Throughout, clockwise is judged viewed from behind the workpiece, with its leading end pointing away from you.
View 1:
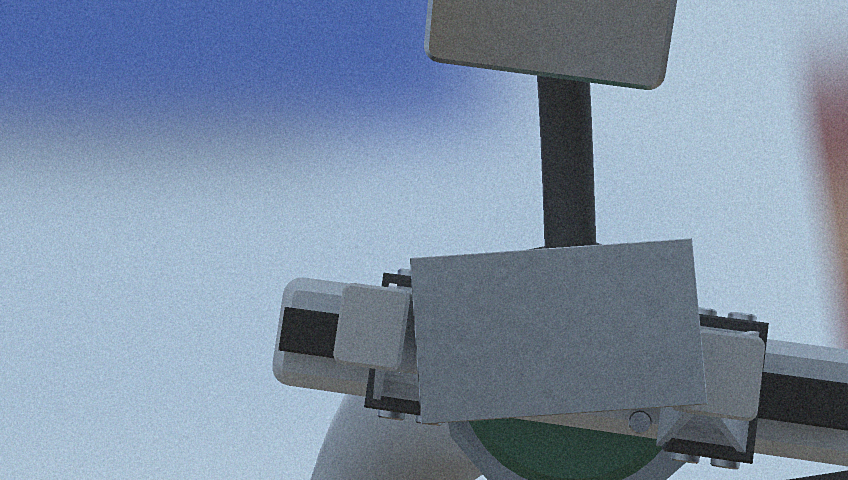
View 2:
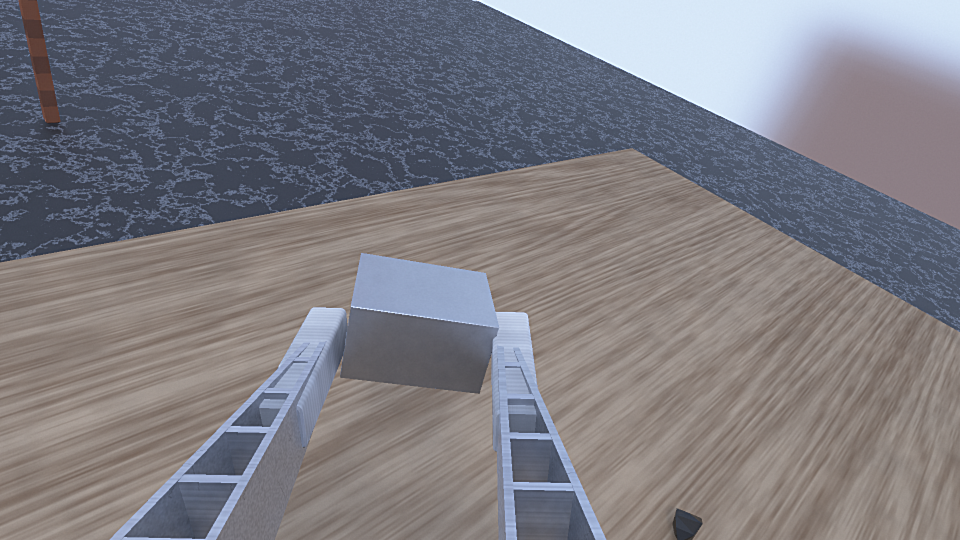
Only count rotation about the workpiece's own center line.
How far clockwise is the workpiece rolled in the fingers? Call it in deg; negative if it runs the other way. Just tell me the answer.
+12

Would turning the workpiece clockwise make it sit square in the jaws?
No
